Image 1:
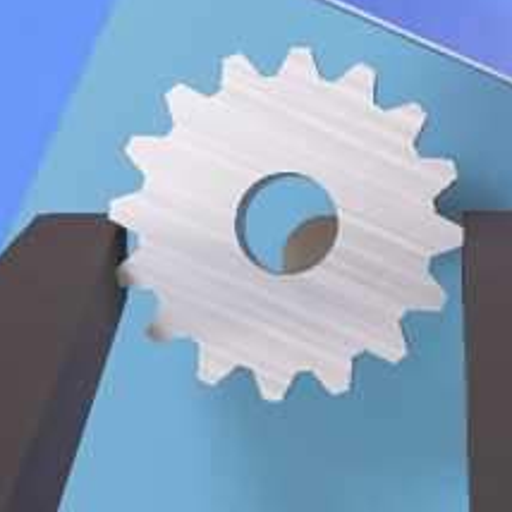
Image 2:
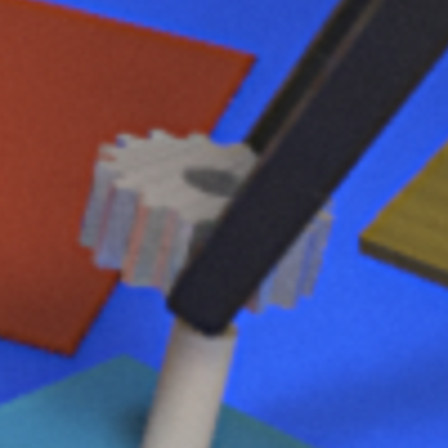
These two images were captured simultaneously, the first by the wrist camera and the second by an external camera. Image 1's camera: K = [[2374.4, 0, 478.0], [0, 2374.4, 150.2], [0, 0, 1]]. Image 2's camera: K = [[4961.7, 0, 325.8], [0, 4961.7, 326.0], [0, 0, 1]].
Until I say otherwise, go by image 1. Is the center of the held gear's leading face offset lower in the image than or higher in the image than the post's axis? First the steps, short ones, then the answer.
Leading end at x=294, y=225, post at x=326, y=259
Gap along the axis ≈ 7.3 mm
Pushed straight on, it lands at x=299, y=227
Its miss has a component of 31.8 px up in the image
Scale that way ≈ 13.33 px/mm
Offset = 31.8 / 13.33 = 2.4 mm
Answer: Higher
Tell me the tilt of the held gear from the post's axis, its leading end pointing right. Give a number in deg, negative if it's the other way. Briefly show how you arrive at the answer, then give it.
Leading end at x=294, y=225
10 mm back along its center line: x=285, y=222
If it were straight, that would be at x=285, y=222
The difference has a component of 0.0 px right
At about 14.77 px/mm, that's 0.0 / 14.77 = 0.0 mm
Its back end leans asin(0.0 / 10) = 0° that way
Answer: 0
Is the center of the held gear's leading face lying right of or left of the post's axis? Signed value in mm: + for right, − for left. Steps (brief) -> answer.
Leading end at x=294, y=225, post at x=326, y=259
Gap along the axis ≈ 7.3 mm
Pushed straight on, it lands at x=299, y=227
Its miss has a component of 26.9 px left
Scale that way ≈ 13.34 px/mm
Offset = 26.9 / 13.34 = 2.0 mm
Answer: -2.0
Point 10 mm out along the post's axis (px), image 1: x=320, y=258
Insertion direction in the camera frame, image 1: [-0.02, 0.05, 1.00]
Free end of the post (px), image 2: x=206, y=324
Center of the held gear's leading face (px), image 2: x=197, y=259
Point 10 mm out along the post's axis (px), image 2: x=229, y=234
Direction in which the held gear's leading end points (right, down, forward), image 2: [-0.24, 0.89, 0.39]
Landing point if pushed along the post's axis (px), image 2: x=180, y=325
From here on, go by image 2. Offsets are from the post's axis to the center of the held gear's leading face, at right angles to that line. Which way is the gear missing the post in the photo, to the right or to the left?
It's missing it to the left.
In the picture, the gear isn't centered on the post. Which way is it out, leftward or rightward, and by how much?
Leftward, 2.5 mm
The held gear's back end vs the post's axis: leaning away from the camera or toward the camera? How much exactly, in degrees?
0°
